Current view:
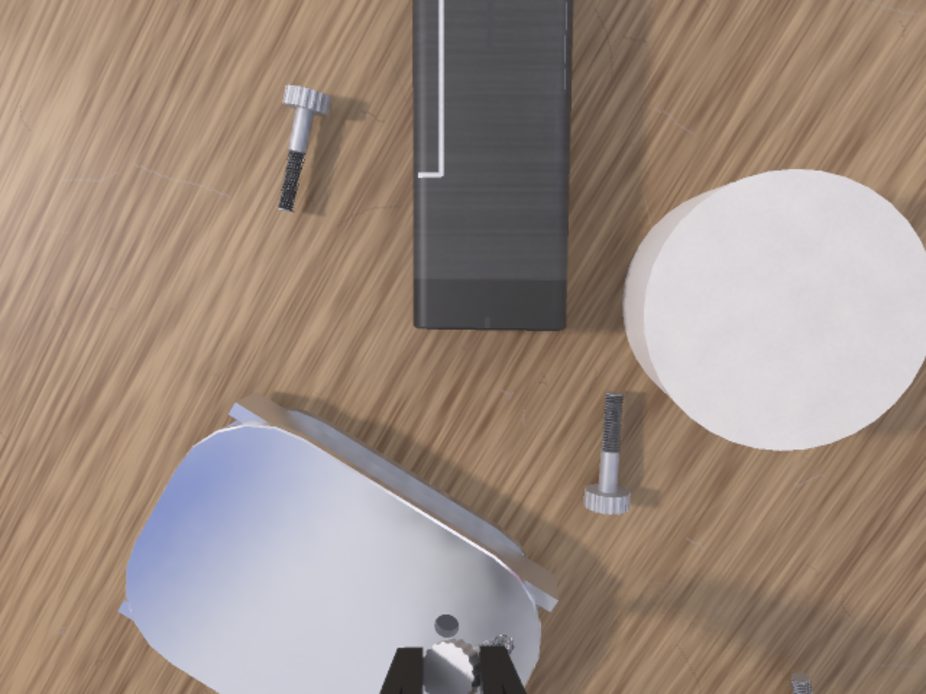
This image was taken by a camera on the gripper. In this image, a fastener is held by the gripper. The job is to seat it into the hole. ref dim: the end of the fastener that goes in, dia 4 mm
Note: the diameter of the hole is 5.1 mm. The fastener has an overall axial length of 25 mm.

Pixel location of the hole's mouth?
(446, 626)
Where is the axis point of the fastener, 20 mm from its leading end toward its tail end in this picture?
(459, 667)
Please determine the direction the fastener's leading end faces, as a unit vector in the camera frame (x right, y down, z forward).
[0.43, 0.18, 0.89]
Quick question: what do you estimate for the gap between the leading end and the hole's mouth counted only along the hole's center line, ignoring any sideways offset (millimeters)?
9 mm
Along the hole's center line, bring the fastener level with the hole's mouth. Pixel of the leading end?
(506, 620)
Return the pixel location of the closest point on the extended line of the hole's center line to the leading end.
(441, 650)
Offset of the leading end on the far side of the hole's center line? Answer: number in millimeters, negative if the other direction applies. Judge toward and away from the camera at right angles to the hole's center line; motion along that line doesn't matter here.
-3
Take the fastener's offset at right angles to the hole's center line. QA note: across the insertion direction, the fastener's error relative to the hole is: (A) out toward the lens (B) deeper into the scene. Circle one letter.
A
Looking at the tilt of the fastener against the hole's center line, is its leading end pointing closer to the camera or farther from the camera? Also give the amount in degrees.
farther, 15 degrees
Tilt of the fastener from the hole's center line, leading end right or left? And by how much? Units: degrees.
right, 23 degrees
